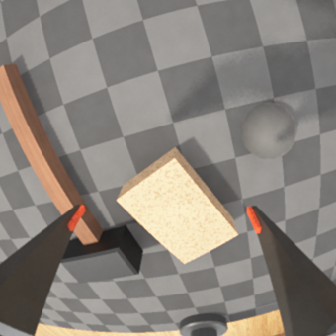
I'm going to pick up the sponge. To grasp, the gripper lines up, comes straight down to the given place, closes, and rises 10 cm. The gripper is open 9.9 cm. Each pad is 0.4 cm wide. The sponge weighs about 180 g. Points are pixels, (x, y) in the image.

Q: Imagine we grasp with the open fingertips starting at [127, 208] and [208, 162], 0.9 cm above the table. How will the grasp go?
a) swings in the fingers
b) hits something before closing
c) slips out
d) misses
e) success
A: e
